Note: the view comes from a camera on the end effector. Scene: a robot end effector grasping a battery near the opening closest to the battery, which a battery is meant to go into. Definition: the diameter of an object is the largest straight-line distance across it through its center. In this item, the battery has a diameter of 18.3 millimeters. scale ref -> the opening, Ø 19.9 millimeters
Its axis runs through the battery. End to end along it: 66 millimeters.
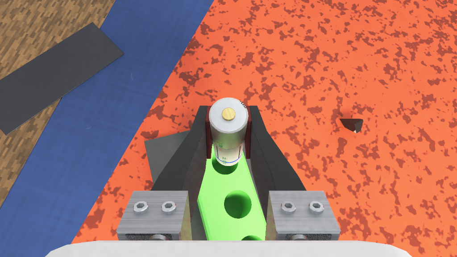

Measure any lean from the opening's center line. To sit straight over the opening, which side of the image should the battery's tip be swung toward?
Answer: Left

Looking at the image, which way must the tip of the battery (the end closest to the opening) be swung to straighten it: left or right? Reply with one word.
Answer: left

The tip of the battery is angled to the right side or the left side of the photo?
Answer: It is angled to the right side.
